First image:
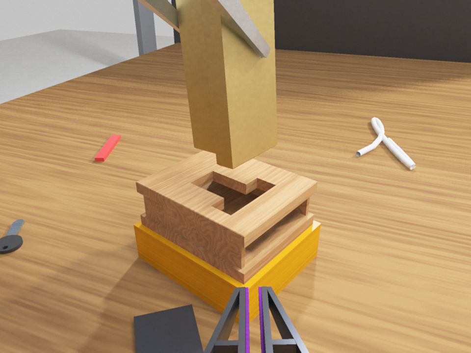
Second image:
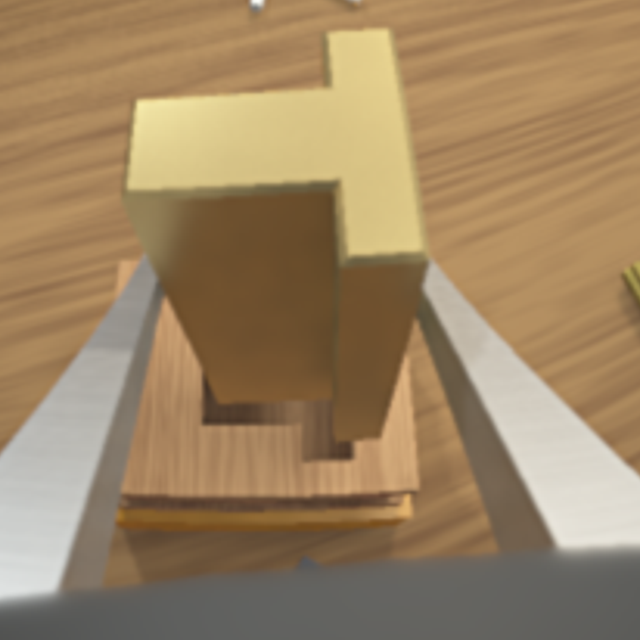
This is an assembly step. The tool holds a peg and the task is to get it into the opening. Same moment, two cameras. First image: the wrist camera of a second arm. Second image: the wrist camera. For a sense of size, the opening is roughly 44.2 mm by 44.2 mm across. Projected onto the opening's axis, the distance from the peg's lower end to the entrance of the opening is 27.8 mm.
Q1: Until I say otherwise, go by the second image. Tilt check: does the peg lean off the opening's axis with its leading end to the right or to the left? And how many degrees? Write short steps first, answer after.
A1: Leading end at (297, 369)
50 mm back along its center line: (287, 292)
If it were straight, that would be at (309, 290)
The difference has a component of 21.7 px to the left
At about 5.05 px/mm, that's 21.7 / 5.05 = 4.3 mm
Its top leans asin(4.3 / 50) = 5° that way, so its leading end points to the right
=> right, 5 deg

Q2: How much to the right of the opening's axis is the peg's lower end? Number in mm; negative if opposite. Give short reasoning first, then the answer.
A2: Leading end at (297, 369), opening at (276, 390)
Gap along the axis ≈ 27.8 mm
Pushed straight in, it lands at (292, 399)
Its miss has a component of 16.8 px to the right
Scale that way ≈ 3.43 px/mm
Offset = 16.8 / 3.43 = 4.9 mm
=> 4.9

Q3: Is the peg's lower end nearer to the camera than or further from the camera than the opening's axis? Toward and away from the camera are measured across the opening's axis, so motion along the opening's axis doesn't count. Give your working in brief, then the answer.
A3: The second image: leading end at (297, 369), opening at (276, 390)
The first image: leading end at (229, 150), opening at (227, 187)
Let g be the gap along the axis, d the offset away from the second image's camera, and s the offset to the right in the second image
s ≈ 4.9 mm
In the second image it looks 5.7 mm out along the axis: 0.29 g + 0.96 d - 0.04 s = 5.7
In the first image it looks 21.5 mm out along the axis: 0.86 g + 0.33 d - 0.38 s = 21.5
Solving: g = 28.1 mm, d = -2.3 mm
=> nearer
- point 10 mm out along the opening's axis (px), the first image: (226, 173)
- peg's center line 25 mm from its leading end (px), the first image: (225, 108)
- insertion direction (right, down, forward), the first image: [0.00, 0.88, 0.48]
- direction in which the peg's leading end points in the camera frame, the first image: [0.07, 0.90, 0.43]
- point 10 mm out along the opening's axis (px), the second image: (277, 380)
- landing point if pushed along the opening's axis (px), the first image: (229, 191)

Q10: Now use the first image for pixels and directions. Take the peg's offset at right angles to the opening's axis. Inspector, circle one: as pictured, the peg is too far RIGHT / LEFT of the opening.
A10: Right
